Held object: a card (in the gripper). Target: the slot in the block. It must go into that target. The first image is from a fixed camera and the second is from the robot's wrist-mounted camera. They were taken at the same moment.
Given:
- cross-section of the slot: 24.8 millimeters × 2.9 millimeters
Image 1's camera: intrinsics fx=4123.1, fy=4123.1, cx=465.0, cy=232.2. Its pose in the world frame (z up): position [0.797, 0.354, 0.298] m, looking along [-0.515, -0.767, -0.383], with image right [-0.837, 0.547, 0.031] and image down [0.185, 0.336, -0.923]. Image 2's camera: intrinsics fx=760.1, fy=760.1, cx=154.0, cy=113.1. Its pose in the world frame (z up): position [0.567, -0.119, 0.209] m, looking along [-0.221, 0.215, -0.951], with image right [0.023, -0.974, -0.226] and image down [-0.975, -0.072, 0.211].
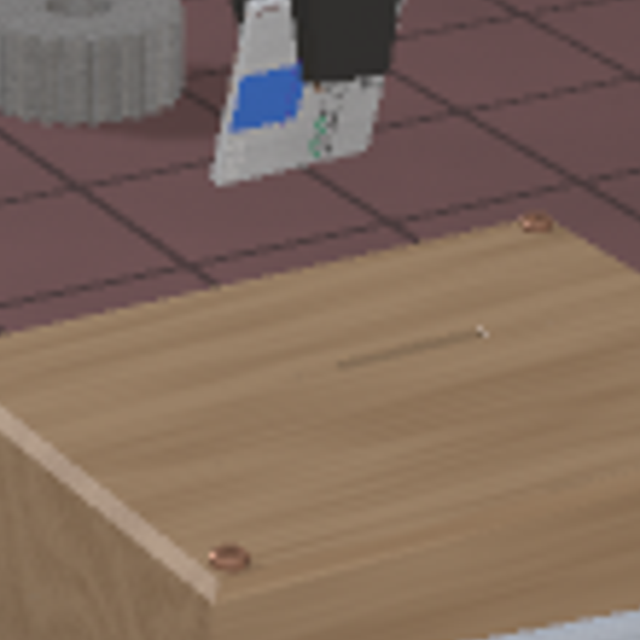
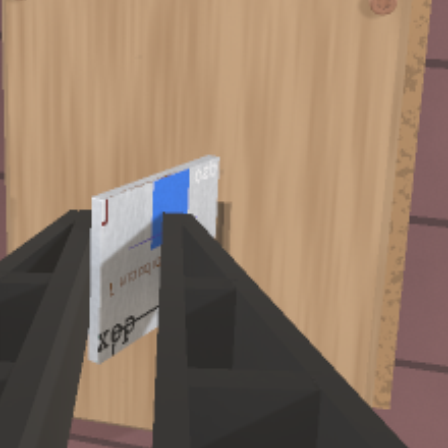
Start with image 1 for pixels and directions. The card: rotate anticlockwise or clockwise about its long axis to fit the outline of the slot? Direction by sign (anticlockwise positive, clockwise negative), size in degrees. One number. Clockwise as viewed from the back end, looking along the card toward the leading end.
0
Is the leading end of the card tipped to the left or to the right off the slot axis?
Left
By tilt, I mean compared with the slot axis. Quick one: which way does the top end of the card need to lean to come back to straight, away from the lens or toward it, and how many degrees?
Away from the lens, 19°
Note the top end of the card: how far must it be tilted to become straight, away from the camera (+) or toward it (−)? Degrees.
19°
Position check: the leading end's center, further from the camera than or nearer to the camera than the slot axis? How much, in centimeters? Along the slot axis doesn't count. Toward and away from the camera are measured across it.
Nearer, 0.89 cm
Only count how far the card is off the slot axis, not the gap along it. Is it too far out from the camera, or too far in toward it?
Too far in toward the camera, 8.9 mm.
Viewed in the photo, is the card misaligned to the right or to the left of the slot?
Left
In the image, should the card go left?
No
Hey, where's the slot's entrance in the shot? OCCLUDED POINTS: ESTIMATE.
[410, 348]
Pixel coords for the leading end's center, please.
[289, 164]
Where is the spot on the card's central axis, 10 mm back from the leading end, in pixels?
[301, 110]
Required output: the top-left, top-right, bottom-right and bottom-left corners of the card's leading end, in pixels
[210, 177], [359, 142], [366, 151], [217, 187]
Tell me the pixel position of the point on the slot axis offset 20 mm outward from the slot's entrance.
[414, 219]
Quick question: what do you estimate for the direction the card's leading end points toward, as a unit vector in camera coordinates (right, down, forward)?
[-0.20, 0.73, 0.65]
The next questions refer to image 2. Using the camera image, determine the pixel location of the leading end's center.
[211, 223]
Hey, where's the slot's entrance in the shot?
[221, 257]
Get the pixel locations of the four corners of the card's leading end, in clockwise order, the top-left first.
[209, 154], [220, 156], [212, 290], [202, 287]
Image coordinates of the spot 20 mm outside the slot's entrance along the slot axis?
[206, 297]
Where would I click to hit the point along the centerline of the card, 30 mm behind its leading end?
[103, 278]
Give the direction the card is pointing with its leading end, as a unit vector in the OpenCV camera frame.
[0.56, -0.14, 0.82]
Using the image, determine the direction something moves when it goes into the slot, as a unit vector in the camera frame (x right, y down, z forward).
[0.23, -0.21, 0.95]
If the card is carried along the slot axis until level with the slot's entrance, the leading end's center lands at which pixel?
[234, 171]
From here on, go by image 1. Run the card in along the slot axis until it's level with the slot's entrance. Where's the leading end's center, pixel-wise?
[285, 371]
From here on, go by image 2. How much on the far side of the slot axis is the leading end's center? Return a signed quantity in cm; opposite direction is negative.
-1.93
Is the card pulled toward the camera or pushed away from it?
pulled
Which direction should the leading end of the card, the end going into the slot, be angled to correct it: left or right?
left
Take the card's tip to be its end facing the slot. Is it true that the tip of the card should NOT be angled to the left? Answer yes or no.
no
